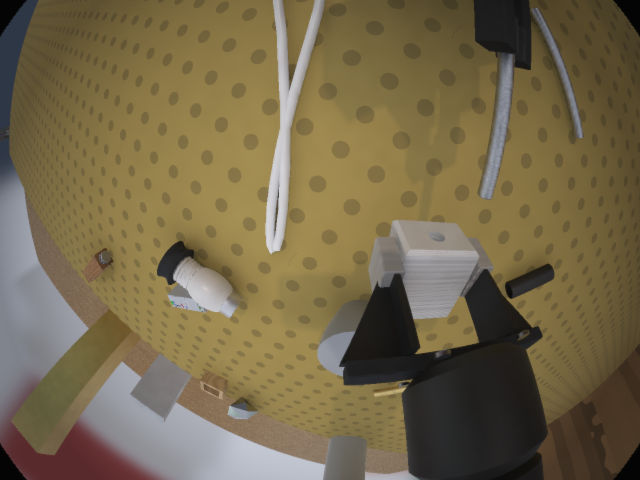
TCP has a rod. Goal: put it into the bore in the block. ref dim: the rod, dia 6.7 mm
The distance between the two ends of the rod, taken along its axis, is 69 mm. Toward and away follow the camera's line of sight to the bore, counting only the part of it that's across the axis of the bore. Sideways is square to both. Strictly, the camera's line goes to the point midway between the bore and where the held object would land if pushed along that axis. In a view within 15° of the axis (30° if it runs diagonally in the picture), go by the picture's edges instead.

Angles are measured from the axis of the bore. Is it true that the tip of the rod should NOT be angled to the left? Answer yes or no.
no
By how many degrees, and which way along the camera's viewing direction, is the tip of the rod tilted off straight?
2.0° toward the camera
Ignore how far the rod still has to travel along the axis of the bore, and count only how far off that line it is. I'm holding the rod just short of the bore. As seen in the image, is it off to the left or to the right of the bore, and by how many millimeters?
To the right, 14.3 mm
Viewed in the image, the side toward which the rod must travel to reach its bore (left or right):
Left
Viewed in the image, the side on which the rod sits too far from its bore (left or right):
Right
